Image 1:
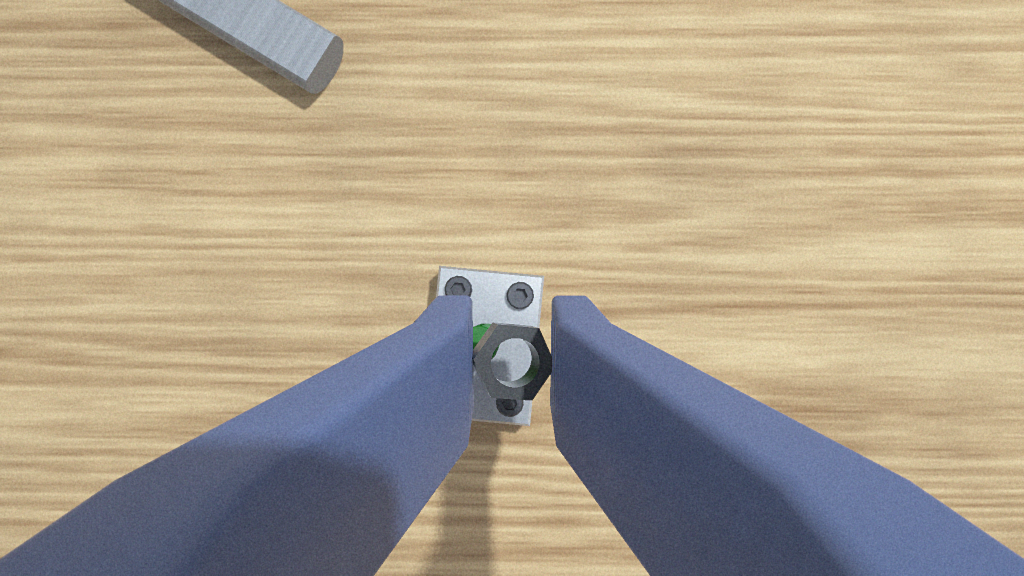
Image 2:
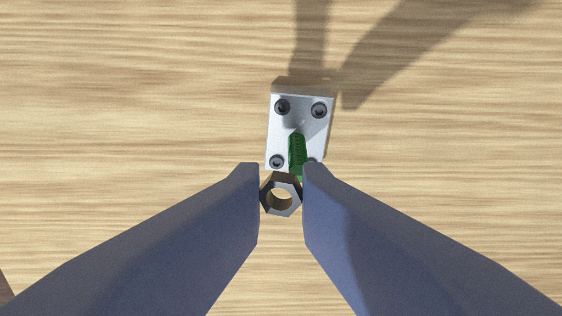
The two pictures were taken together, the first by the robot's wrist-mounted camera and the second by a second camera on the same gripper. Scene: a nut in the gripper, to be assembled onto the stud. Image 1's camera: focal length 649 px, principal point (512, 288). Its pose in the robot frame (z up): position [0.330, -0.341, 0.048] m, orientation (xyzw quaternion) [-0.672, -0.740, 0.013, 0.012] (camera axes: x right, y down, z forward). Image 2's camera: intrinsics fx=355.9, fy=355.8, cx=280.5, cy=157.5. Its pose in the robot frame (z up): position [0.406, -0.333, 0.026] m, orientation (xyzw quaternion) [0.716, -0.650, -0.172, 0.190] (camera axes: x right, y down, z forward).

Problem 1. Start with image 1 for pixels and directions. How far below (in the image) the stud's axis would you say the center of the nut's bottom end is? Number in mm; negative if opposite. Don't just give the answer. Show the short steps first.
Leading end at (508, 358), stud at (479, 344)
Gap along the axis ≈ 11.6 mm
Pushed straight on, it lands at (508, 354)
Its miss has a component of 9.3 px down in the image
Scale that way ≈ 4.93 px/mm
Offset = 9.3 / 4.93 = 1.9 mm
So: 1.9

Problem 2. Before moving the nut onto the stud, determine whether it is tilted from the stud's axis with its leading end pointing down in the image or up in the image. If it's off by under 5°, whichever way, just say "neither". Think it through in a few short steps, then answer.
Leading end at (508, 358)
10 mm back along its center line: (518, 365)
If it were straight, that would be at (508, 362)
The difference has a component of 2.6 px down in the image
At about 5.9 px/mm, that's 2.6 / 5.9 = 0.4 mm
Its rear end leans asin(0.4 / 10) = 2° that way, so its leading end points up in the image
So: neither

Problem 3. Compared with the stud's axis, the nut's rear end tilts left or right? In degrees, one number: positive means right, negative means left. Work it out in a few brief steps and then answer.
Leading end at (508, 358)
10 mm back along its center line: (518, 365)
If it were straight, that would be at (508, 362)
The difference has a component of 10.6 px right
At about 5.88 px/mm, that's 10.6 / 5.88 = 1.8 mm
Its rear end leans asin(1.8 / 10) = 10° that way, so its leading end points left
So: 10
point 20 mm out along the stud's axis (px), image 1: (473, 350)
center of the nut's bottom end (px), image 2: (282, 188)
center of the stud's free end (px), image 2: (299, 174)
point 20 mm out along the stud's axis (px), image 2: (302, 208)
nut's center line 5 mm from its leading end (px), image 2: (280, 196)
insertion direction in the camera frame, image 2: [0.00, -0.50, 0.87]
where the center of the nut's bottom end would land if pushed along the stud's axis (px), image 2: (282, 170)
